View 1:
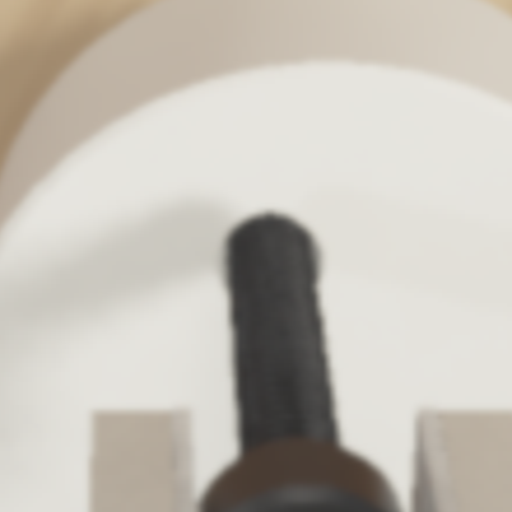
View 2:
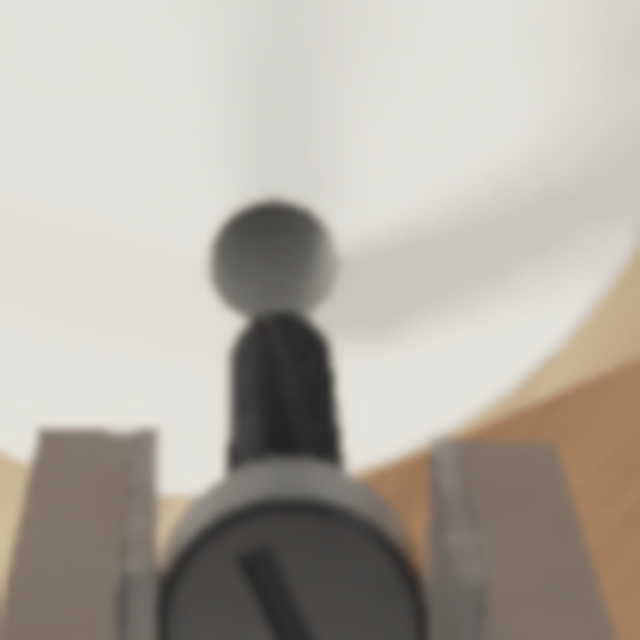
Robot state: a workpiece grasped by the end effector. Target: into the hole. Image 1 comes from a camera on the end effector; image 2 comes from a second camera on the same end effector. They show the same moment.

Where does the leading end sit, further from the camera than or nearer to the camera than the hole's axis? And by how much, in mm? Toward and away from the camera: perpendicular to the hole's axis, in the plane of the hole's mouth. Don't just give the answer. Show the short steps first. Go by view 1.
View 1: leading end at [268, 249], hole at [270, 264]
View 2: leading end at [281, 362], hole at [273, 262]
Let g be the gap along the axis, d the offset away from view 1's camera, and s the offset to the right in view 1
s ≈ -0.1 mm
In view 1 it looks -0.9 mm out along the axis: 0.36 g + 0.93 d = -0.9
In view 2 it looks 5.3 mm out along the axis: 0.32 g - 0.94 d - 0.13 s = 5.3
Solving: g = 6.4 mm, d = -3.4 mm
Answer: nearer, 3.4 mm
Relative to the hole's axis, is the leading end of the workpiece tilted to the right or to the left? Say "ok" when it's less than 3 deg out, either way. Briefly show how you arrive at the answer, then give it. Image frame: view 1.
Leading end at [268, 249]
30 mm back along its center line: [293, 483]
If it were straight, that would be at [271, 447]
The difference has a component of 21.8 px to the right
At about 18.43 px/mm, that's 21.8 / 18.43 = 1.2 mm
Its tail end leans asin(1.2 / 30) = 2° that way, so its leading end points to the left
Answer: ok
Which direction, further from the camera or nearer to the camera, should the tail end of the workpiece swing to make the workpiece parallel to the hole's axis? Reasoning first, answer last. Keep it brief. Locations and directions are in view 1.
Leading end at [268, 249]
30 mm back along its center line: [293, 483]
If it were straight, that would be at [271, 447]
The difference has a component of 37.3 px further from the camera
At about 16.57 px/mm, that's 37.3 / 16.57 = 2.3 mm
Its tail end leans asin(2.3 / 30) = 4° that way, so its leading end points nearer to the camera
Answer: nearer
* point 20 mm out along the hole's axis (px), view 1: [271, 383]
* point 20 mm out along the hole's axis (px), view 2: [293, 391]
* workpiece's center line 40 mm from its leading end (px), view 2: [291, 629]
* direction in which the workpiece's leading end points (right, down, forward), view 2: [0.06, -0.19, 0.98]
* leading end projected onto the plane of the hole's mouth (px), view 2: [275, 323]
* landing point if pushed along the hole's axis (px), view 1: [268, 216]
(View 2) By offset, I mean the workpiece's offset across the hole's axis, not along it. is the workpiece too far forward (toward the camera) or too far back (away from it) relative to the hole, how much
too far back, 3.5 mm
